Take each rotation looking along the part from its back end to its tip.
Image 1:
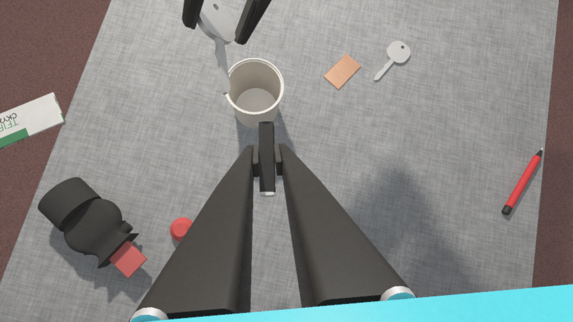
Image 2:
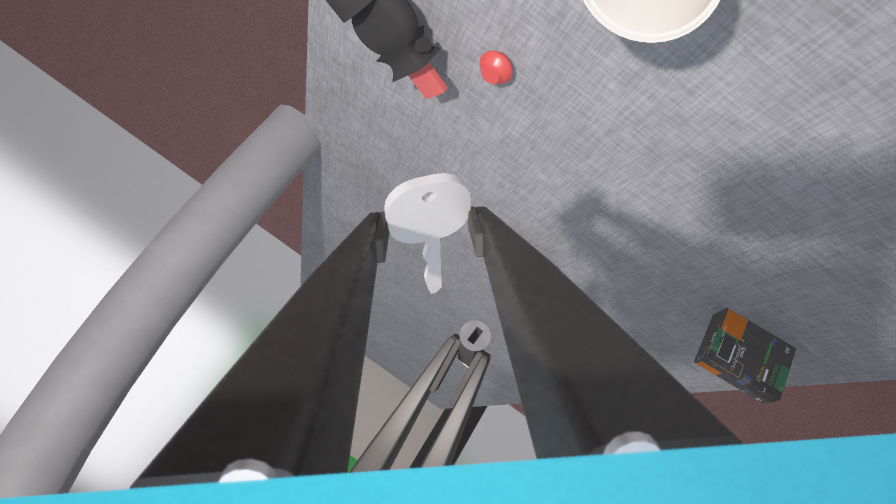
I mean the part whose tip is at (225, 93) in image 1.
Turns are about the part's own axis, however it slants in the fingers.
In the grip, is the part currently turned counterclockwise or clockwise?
Counterclockwise
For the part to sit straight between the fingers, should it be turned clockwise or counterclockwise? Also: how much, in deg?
Clockwise, 13 degrees
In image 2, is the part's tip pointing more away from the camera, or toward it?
Away
